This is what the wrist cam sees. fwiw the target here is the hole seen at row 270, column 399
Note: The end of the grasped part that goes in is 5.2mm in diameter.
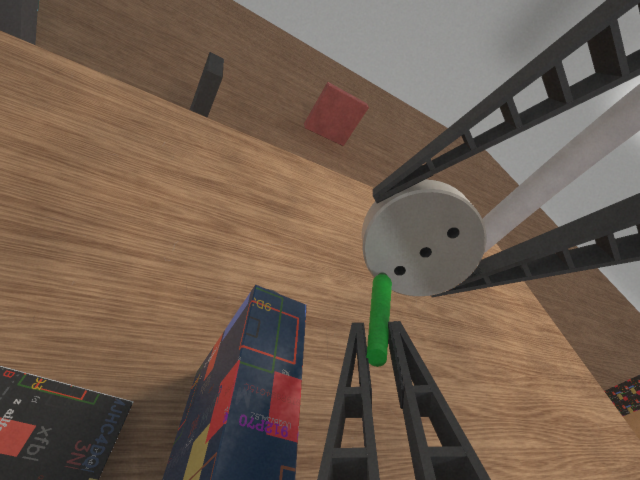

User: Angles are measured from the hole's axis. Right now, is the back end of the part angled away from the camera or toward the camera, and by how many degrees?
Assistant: Toward the camera, 11.4 degrees

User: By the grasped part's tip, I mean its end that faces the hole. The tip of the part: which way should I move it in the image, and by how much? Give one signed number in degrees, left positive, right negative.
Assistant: 4.4°

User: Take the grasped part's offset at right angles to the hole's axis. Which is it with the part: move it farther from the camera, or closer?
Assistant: Move it closer to the camera, 1 mm.

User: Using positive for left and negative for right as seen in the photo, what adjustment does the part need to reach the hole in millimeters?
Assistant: -9 mm
